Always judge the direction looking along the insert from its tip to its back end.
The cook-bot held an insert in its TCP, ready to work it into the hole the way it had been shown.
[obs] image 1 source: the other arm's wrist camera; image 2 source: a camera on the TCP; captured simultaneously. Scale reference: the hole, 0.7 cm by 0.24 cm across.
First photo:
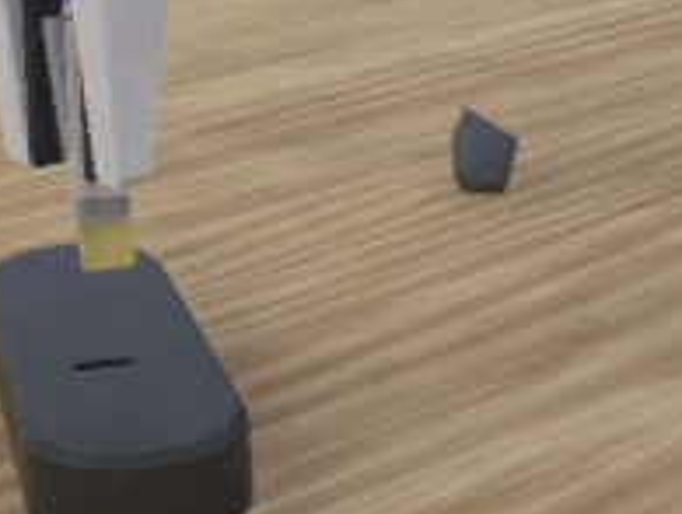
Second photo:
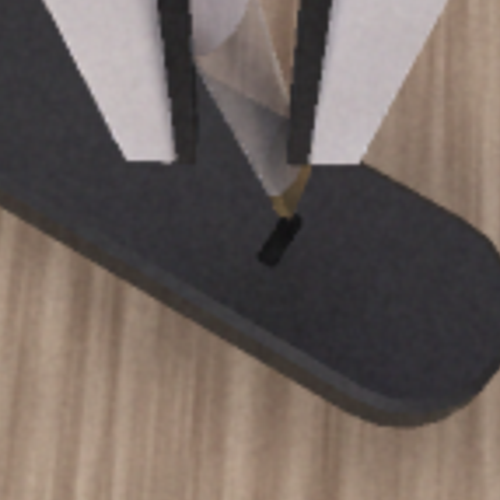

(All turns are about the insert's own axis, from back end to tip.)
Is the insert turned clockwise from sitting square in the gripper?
no
